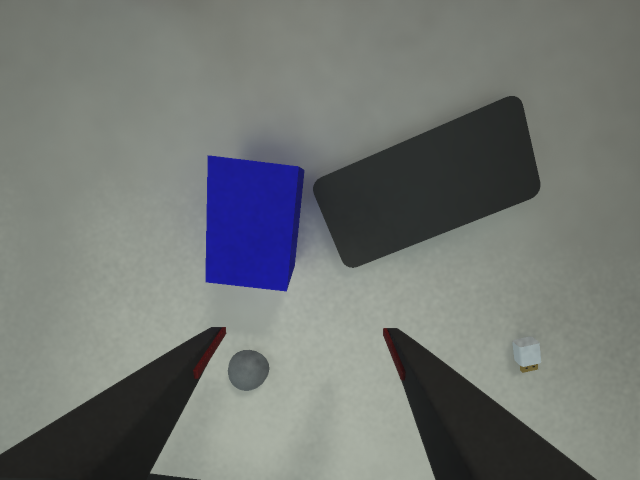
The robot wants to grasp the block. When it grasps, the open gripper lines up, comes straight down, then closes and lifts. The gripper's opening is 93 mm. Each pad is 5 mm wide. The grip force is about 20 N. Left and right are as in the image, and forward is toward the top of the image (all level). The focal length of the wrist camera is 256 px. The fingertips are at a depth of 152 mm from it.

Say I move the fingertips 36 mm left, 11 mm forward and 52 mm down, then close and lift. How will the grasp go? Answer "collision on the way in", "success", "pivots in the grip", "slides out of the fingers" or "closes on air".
slides out of the fingers

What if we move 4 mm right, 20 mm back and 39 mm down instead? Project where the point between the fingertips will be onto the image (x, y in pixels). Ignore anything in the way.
(312, 324)

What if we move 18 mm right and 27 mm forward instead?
(336, 287)

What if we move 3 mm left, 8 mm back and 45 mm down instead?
(304, 306)

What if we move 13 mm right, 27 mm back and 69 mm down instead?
(324, 313)

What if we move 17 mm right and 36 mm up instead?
(336, 375)

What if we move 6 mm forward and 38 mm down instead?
(307, 293)

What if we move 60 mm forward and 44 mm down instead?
(307, 219)

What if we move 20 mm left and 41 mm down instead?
(282, 299)
